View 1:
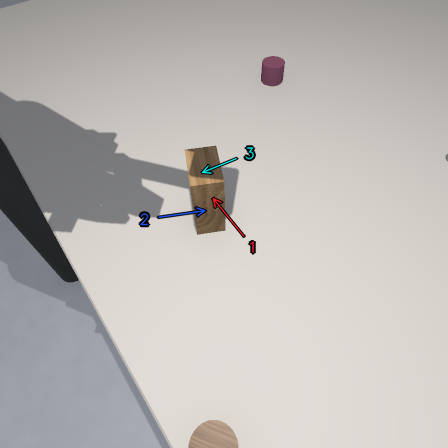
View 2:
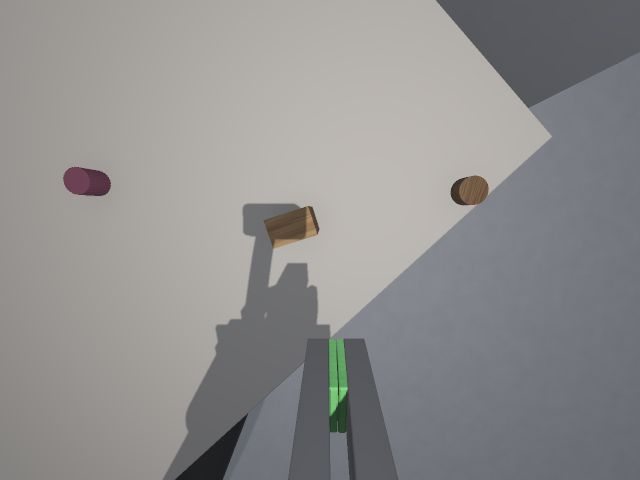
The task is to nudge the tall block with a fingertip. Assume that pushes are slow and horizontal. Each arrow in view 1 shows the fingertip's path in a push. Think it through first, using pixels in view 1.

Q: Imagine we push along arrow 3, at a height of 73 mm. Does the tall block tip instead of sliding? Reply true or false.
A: Center of mass: (206, 192)
Path: (236, 158) to (202, 172)
The push is 73 mm up, and the edge of the base is 18 mm past the center of mass.
Tipping takes table friction over about 0.2, and most tables have more.
Answer: true
